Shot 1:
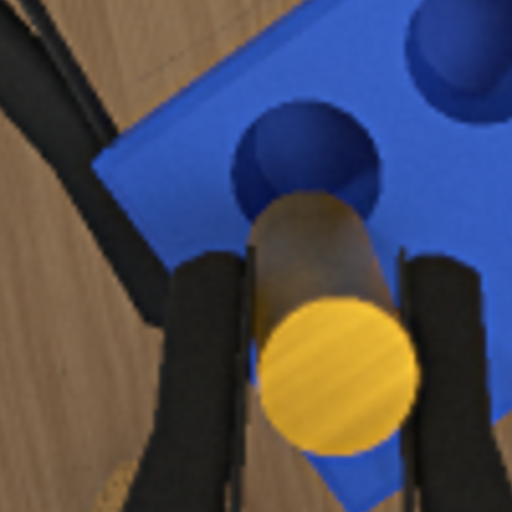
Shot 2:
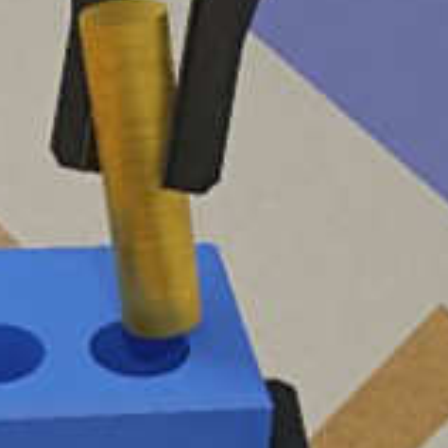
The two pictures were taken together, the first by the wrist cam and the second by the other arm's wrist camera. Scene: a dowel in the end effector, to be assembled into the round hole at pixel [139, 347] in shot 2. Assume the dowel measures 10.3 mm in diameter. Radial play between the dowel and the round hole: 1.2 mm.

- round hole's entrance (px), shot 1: (306, 175)
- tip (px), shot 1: (308, 252)
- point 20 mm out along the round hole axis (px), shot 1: (276, 231)
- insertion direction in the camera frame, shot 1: [0.07, -0.06, 1.00]
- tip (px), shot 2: (162, 316)
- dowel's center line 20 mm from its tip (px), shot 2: (144, 174)
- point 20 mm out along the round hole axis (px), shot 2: (146, 204)
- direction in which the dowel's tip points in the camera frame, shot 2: [0.12, 0.91, 0.39]
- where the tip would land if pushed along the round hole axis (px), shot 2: (162, 322)
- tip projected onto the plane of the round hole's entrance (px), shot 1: (309, 250)

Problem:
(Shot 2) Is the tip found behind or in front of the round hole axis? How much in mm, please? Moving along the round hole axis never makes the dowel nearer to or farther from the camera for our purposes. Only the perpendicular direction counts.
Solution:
6 mm behind

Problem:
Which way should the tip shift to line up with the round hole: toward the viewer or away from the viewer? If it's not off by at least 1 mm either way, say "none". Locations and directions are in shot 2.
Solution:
toward

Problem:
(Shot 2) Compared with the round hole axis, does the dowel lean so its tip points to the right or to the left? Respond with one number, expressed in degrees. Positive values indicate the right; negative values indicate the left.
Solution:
9

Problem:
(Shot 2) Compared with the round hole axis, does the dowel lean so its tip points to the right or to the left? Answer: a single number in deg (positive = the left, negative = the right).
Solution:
-9

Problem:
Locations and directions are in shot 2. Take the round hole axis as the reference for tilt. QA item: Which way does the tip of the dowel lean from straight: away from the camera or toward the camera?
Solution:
The tip leans 2° toward the camera.
